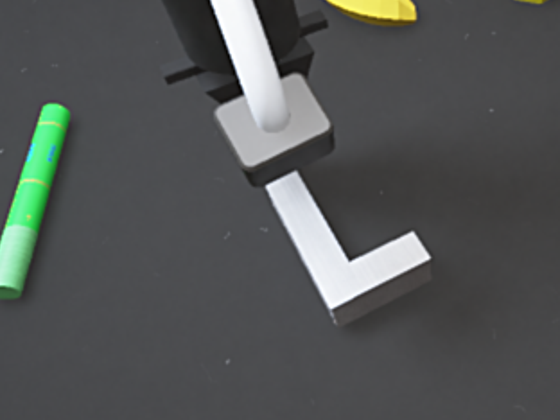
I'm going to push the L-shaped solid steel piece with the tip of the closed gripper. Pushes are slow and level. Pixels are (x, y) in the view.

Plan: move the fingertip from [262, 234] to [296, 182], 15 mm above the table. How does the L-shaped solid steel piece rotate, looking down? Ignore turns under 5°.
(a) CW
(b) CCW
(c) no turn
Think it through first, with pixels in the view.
In the view, it goes mostly up.
The center of mass is at [336, 251].
The push's line passes left of the center of mass.
Pushing up, left of the center of mass, turns it clockwise.
Answer: a
